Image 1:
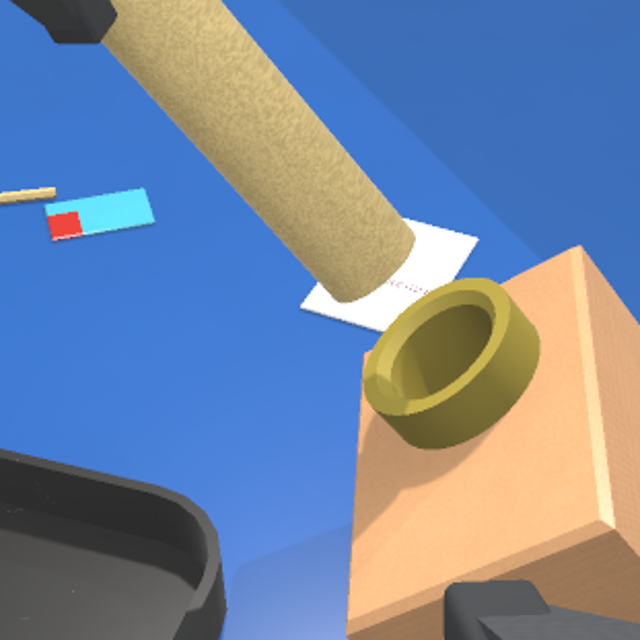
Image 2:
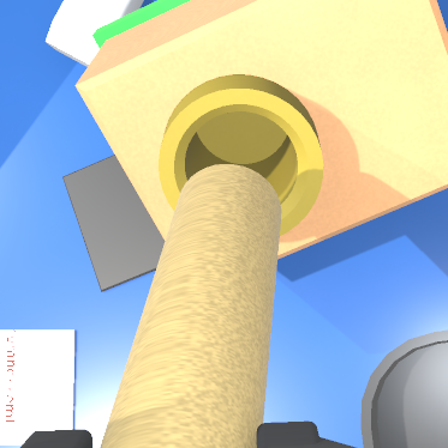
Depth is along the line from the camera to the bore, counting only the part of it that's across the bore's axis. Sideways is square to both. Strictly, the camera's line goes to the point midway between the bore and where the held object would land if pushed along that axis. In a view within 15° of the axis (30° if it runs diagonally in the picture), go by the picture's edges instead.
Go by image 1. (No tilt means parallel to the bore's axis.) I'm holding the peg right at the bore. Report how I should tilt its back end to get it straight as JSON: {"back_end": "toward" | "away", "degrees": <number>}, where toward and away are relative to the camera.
{"back_end": "toward", "degrees": 6}
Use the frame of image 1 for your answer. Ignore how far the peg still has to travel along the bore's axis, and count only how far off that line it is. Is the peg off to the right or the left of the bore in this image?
The right
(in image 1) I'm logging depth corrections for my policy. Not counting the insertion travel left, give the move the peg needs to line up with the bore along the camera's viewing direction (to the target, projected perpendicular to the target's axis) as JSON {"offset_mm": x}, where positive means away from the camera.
{"offset_mm": -2}
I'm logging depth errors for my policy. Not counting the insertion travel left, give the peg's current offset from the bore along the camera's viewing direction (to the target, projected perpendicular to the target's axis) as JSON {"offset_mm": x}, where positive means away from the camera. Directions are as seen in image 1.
{"offset_mm": 2}
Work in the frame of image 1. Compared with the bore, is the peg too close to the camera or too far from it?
Too far
